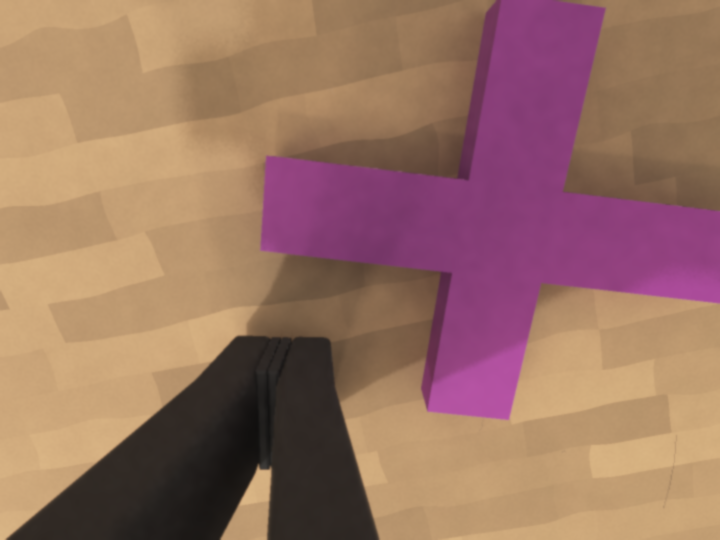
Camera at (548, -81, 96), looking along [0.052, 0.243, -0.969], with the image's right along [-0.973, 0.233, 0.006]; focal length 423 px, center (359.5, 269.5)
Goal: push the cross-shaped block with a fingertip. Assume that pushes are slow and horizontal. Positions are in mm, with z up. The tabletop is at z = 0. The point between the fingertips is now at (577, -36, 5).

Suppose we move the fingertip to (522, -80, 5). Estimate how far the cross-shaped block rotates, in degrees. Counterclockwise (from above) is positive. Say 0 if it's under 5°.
-33

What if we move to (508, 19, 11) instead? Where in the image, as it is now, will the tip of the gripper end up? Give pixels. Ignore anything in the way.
(612, 530)
